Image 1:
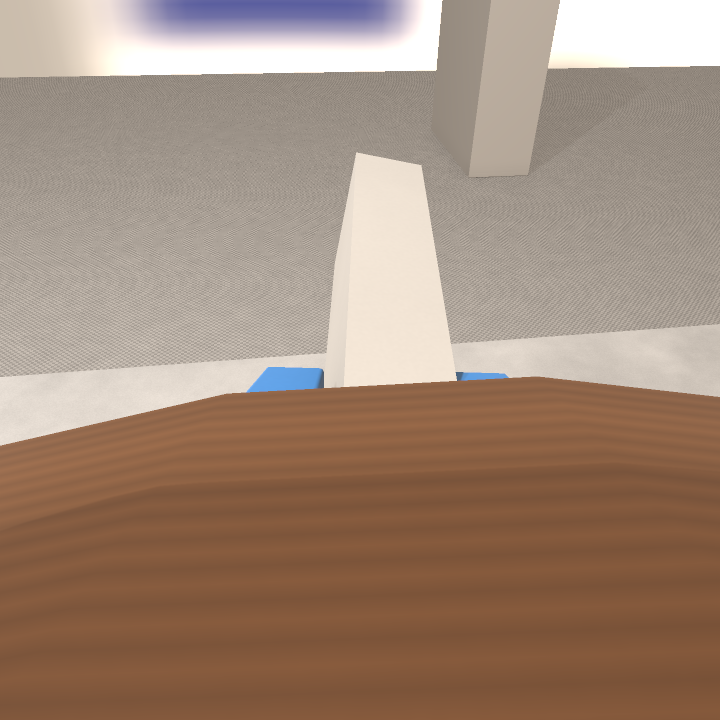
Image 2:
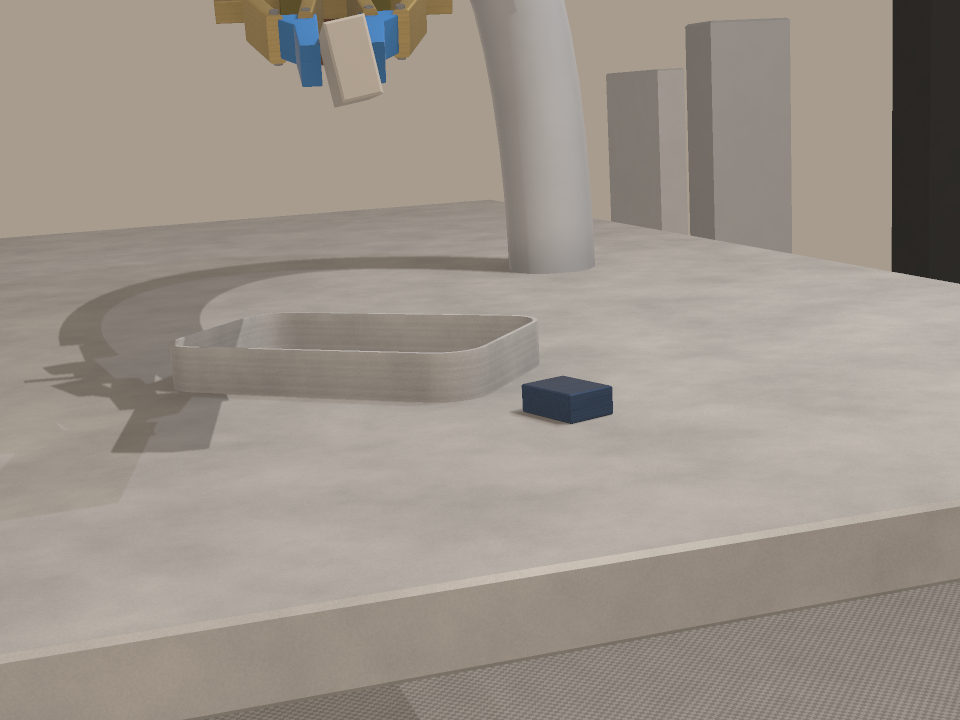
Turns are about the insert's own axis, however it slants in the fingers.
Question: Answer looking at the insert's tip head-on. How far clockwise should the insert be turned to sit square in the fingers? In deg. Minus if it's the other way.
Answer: 10
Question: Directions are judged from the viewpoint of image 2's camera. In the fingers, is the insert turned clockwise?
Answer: No
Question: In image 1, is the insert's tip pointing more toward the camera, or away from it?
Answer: Away
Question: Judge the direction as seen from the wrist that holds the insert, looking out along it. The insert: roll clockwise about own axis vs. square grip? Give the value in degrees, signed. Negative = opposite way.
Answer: 10
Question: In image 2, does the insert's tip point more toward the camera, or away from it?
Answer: Toward
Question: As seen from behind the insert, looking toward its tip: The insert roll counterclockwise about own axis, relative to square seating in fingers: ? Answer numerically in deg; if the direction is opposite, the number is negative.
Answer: -10
